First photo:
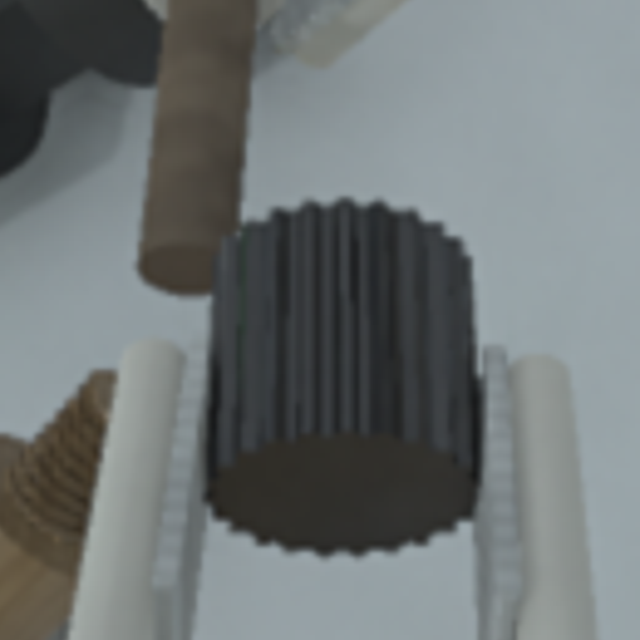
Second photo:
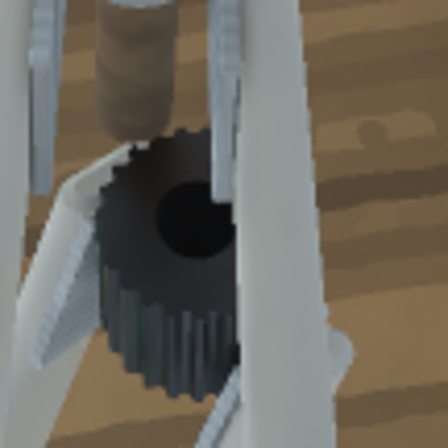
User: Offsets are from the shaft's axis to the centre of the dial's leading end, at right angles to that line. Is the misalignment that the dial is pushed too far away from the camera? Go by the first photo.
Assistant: No

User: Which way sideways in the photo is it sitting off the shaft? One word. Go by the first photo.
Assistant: right

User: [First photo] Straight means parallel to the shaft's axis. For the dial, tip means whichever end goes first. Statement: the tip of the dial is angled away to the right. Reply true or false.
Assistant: false

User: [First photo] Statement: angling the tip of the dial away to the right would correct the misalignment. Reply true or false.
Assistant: true

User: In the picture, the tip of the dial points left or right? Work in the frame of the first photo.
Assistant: left
